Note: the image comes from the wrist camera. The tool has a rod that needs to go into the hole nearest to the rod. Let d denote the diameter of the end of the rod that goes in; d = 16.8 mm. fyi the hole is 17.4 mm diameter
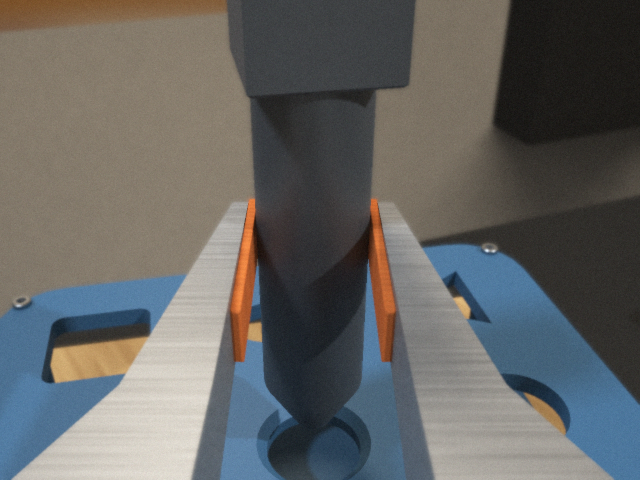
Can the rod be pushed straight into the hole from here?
Yes. It's lined up and straight, so guide it straight in.
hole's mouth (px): (313, 440)
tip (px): (312, 415)
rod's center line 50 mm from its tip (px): (312, 161)
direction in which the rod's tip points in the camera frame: [0.00, 0.85, 0.53]
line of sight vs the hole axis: 41.9°
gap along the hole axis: 6 mm
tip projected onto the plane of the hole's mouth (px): (312, 439)
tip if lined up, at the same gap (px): (313, 416)
